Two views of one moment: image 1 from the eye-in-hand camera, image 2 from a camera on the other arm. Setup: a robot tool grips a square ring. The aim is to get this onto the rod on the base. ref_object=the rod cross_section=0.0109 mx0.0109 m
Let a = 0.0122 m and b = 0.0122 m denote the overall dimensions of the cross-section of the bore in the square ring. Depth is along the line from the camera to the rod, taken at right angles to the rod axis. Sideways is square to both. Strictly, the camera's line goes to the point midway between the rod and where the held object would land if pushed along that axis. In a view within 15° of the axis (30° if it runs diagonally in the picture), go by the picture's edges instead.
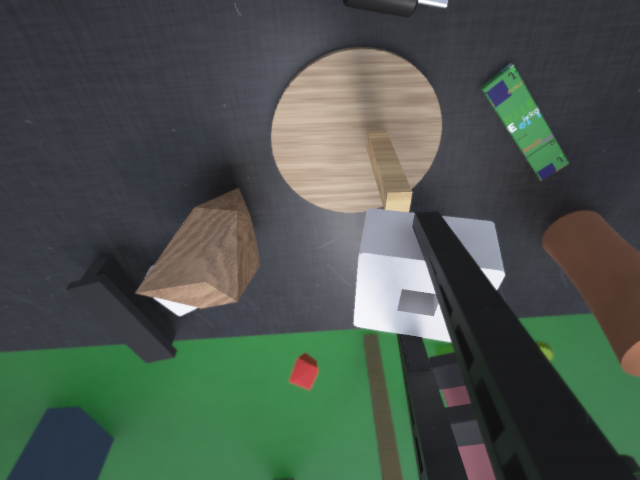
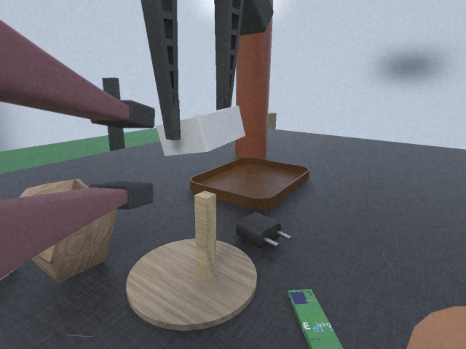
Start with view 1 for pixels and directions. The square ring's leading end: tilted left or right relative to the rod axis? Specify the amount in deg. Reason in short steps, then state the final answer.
Leading end at (418, 256)
20 mm back along its center line: (418, 300)
If it were straight, that would be at (433, 297)
The difference has a component of 15.5 px left
At about 3.14 px/mm, that's 15.5 / 3.14 = 4.9 mm
Its tail end leans asin(4.9 / 20) = 14° that way, so its leading end points right
Answer: Right, 14 degrees

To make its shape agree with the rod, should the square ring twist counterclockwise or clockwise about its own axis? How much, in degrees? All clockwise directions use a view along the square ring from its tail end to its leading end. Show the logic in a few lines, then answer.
Across its leading end, its midline runs from (363, 249) to (477, 263)
Matched to the rod, that would run from (363, 249) to (477, 263)
So it's rolled about 0°
Answer: 0 degrees

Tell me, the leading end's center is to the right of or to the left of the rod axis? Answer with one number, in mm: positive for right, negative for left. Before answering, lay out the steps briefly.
Leading end at (418, 256), rod at (398, 202)
Gap along the axis ≈ 35.8 mm
Pushed straight on, it lands at (399, 202)
Its miss has a component of 1.3 px right
Scale that way ≈ 2.3 px/mm
Offset = 1.3 / 2.3 = 0.6 mm
Answer: 0.6
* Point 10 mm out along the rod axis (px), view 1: (403, 215)
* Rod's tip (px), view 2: (205, 194)
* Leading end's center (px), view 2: (205, 146)
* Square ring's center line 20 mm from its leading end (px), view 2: (198, 117)
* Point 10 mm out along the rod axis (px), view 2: (205, 181)
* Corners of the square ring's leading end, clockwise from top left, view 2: (163, 156), (203, 141), (246, 135), (207, 152)
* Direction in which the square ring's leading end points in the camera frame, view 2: [0.23, 0.95, 0.22]
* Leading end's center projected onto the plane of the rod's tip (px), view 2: (206, 194)

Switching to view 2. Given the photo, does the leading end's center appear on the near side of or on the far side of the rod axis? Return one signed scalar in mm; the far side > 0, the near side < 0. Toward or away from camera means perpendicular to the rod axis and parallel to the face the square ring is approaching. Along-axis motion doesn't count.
-0.4

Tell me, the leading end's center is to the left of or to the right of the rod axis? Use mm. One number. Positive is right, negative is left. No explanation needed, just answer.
0.5
